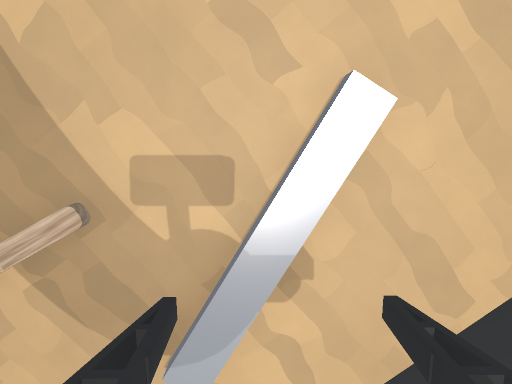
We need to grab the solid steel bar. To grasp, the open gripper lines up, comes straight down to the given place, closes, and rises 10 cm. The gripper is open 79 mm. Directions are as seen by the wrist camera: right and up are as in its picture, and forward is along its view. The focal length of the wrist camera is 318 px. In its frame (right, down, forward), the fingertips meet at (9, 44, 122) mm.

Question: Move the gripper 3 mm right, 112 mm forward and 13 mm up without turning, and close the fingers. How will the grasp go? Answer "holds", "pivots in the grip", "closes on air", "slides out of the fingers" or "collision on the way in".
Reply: pivots in the grip

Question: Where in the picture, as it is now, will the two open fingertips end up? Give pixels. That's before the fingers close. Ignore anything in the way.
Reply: (218, 234) and (326, 234)

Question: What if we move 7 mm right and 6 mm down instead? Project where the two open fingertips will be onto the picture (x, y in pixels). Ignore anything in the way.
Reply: (194, 323) and (400, 321)

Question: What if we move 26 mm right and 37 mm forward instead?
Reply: (247, 281) and (405, 279)

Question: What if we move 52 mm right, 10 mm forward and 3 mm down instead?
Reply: (308, 306) and (497, 305)

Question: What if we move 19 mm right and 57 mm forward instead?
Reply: (235, 271) and (375, 270)

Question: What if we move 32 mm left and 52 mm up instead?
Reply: (93, 172) and (299, 171)

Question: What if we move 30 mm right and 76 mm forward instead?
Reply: (255, 263) and (382, 262)

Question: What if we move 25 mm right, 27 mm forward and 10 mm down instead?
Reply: (245, 307) and (413, 306)
